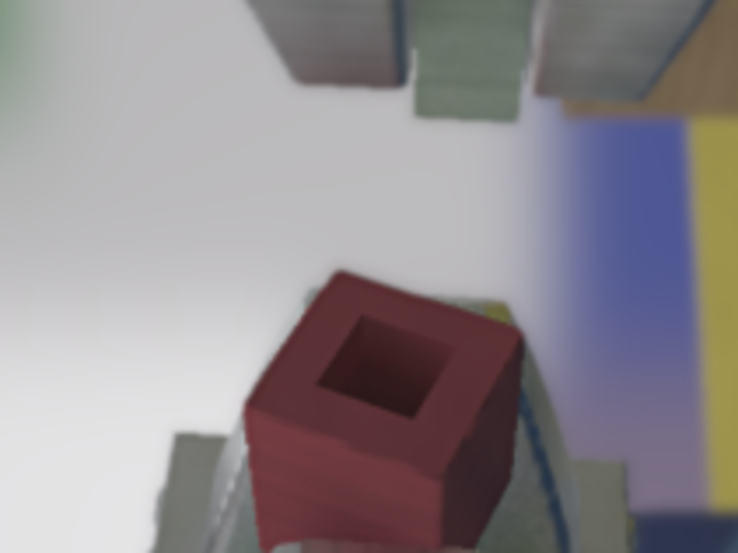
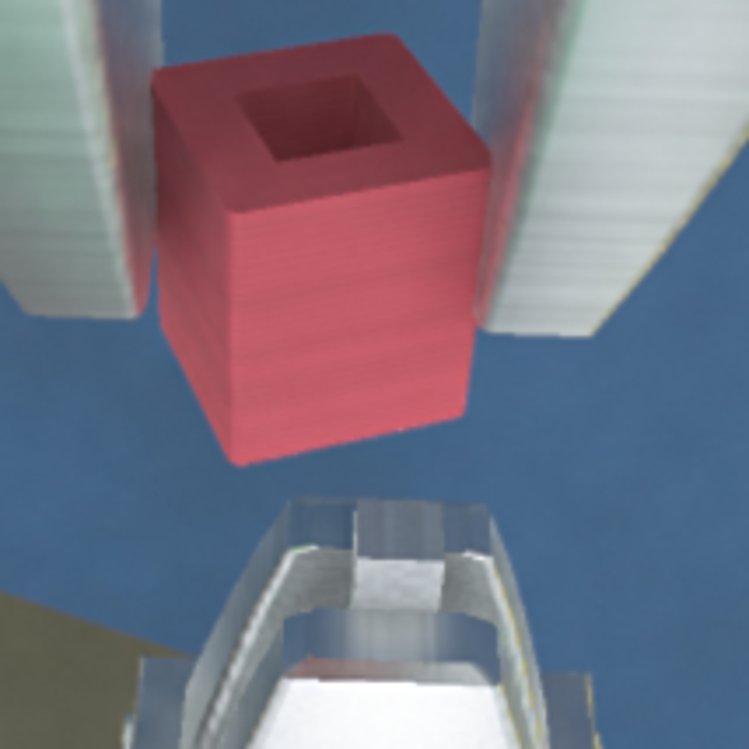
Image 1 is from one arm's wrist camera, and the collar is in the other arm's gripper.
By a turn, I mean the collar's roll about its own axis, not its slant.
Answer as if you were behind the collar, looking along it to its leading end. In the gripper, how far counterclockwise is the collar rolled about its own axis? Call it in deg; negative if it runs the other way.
22
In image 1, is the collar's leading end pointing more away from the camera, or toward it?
Toward
